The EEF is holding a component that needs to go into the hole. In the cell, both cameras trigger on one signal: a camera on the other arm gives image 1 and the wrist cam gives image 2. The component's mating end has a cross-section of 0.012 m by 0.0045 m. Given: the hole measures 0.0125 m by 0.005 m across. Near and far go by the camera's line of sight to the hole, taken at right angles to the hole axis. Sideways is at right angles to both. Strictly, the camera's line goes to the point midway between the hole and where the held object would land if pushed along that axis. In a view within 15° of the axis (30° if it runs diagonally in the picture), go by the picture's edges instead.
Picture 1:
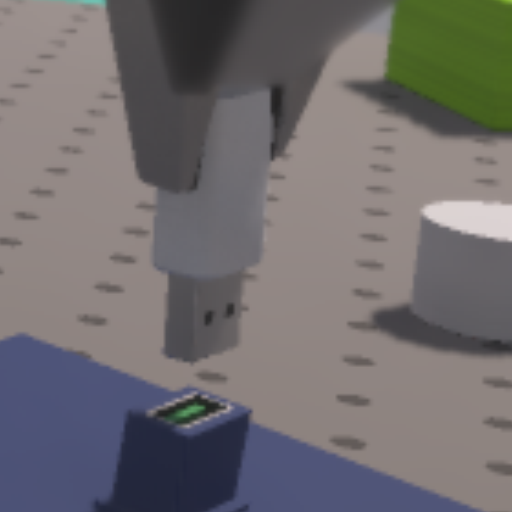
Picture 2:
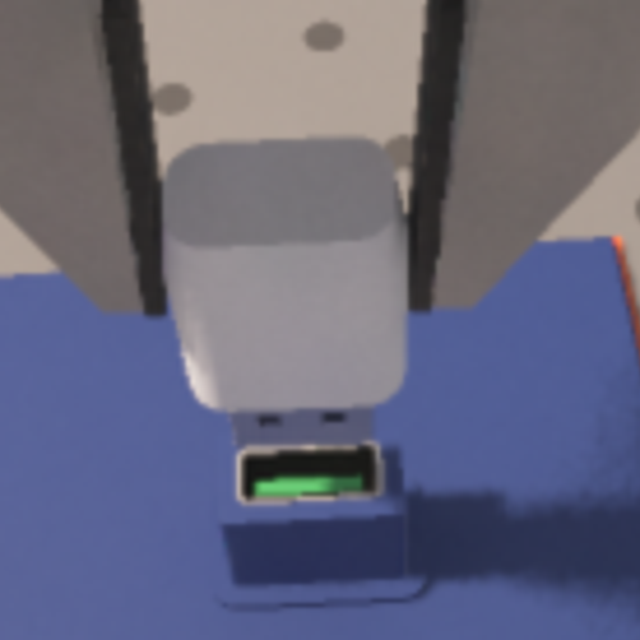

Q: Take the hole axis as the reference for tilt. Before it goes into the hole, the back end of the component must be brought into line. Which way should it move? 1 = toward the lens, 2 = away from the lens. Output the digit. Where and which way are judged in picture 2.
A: 2
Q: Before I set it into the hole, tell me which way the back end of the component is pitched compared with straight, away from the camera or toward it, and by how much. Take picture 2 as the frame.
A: Toward the camera by 7°
